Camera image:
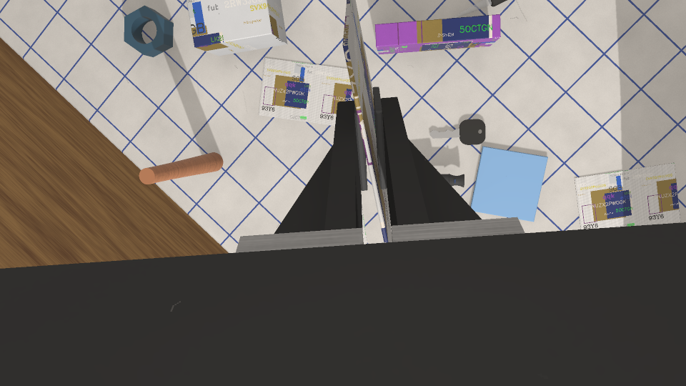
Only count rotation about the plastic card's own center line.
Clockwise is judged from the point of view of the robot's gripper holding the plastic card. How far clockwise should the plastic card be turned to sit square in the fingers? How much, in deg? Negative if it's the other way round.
7
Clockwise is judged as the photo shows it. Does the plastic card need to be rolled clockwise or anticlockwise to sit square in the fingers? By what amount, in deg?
7° clockwise
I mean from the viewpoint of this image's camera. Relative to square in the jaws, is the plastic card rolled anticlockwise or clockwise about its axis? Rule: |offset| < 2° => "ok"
anticlockwise
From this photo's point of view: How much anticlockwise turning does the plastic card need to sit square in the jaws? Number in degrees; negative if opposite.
-7
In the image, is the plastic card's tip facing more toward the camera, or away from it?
away
